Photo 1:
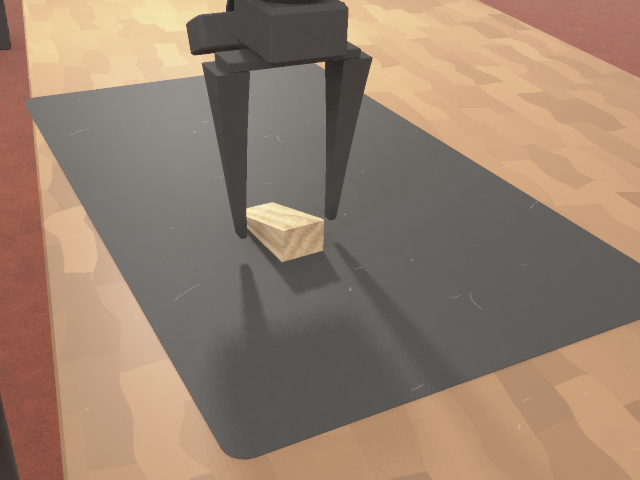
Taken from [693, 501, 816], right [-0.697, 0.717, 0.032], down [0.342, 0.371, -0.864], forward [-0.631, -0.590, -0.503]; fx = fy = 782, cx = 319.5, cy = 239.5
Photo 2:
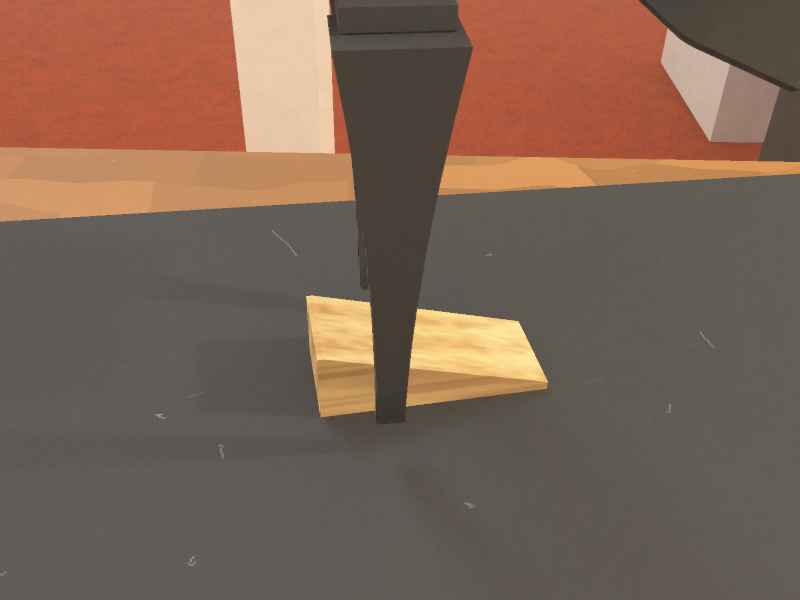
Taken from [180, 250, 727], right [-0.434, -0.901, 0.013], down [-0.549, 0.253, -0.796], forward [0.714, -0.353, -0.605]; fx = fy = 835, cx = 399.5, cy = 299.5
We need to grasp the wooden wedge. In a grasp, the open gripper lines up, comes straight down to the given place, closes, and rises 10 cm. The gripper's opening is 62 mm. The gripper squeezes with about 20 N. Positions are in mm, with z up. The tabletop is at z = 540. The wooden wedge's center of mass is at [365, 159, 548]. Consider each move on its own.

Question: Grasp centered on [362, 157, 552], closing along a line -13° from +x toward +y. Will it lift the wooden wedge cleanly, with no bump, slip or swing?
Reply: Yes

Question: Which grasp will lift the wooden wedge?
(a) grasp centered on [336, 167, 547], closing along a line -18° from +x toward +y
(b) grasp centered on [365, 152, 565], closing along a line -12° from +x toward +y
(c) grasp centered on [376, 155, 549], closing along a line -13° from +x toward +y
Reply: (c)

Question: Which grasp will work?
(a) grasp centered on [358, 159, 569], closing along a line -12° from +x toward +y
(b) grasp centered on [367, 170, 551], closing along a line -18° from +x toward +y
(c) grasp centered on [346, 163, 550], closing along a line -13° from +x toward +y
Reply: (b)
